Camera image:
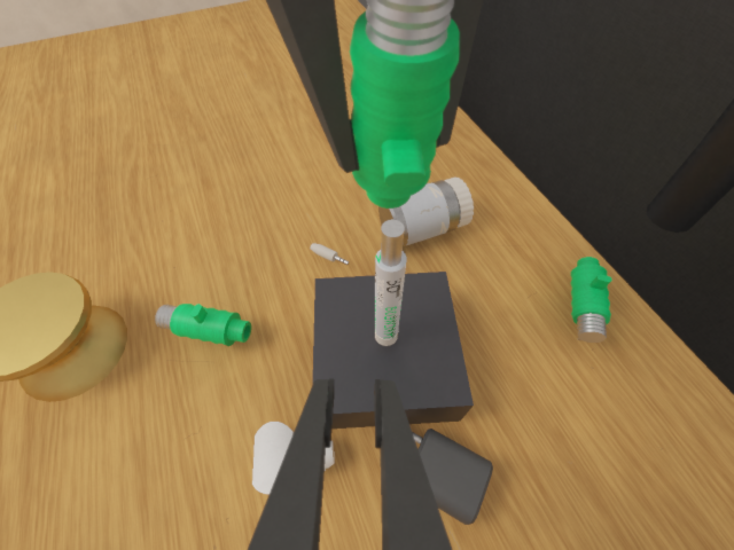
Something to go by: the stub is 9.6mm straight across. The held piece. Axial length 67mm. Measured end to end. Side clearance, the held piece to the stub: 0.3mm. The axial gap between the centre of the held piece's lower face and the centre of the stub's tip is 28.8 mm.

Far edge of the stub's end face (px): [393, 219]
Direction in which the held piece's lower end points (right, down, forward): [-0.02, 0.47, 0.88]
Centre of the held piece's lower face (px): [388, 190]
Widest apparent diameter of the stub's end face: 23 px
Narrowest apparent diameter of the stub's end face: 18 px
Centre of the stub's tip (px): [392, 228]
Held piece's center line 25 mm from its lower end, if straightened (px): [391, 126]
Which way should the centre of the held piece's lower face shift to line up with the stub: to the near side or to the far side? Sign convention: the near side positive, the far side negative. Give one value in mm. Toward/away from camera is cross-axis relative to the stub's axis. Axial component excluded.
-7.9
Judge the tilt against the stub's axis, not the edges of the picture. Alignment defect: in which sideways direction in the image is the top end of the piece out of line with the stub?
Right
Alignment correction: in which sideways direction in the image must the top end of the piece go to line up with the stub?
Left
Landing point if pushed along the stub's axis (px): [386, 243]
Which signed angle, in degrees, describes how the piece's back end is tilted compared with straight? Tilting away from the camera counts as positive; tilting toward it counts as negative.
-5°
